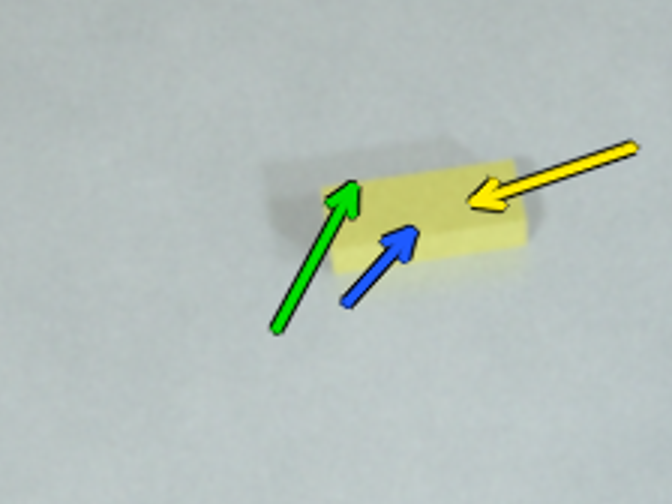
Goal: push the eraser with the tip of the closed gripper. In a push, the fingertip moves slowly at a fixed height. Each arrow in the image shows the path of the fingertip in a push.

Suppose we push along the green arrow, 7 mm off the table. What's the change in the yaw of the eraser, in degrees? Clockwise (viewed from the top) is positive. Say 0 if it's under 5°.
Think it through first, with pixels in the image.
The push goes from [276, 328] to [352, 187].
In the image, it goes mostly up.
The center of mass is at [424, 216].
The push's line passes left of the center of mass.
Pushing up, left of the center of mass, turns it clockwise.
Answer: 37
